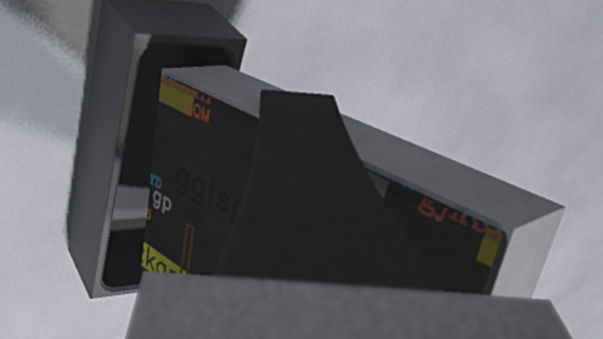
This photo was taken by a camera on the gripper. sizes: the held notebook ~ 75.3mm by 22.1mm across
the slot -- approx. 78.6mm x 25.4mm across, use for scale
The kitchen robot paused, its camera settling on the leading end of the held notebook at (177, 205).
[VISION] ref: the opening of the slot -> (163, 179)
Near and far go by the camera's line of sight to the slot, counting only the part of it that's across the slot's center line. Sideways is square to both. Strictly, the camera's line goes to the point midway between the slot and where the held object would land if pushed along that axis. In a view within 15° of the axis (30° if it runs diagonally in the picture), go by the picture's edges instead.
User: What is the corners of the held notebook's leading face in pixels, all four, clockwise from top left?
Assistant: (162, 71), (225, 67), (190, 311), (134, 331)
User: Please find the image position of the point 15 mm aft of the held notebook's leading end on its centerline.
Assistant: (214, 228)
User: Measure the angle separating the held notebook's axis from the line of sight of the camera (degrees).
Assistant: 46.8°
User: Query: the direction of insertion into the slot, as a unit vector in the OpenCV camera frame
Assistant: [-0.46, -0.58, 0.67]
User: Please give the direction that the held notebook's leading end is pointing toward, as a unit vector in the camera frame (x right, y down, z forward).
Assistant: [-0.70, -0.40, 0.59]
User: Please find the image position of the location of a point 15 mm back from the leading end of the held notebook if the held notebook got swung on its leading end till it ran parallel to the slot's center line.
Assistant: (200, 238)
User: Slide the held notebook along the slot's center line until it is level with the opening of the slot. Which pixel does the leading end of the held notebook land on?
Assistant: (162, 181)
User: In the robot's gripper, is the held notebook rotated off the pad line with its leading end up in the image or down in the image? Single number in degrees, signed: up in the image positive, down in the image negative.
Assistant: 0.0
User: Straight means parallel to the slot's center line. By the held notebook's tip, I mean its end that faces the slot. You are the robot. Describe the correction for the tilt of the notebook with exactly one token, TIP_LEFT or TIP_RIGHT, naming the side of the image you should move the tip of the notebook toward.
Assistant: TIP_RIGHT
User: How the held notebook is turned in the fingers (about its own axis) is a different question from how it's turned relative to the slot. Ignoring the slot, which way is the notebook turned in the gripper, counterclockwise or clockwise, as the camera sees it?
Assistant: It's turned clockwise in the gripper.
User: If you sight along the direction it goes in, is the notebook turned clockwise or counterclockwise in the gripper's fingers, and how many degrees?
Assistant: Clockwise, 6.6 degrees
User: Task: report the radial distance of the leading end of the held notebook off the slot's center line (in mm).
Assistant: 0.8 mm
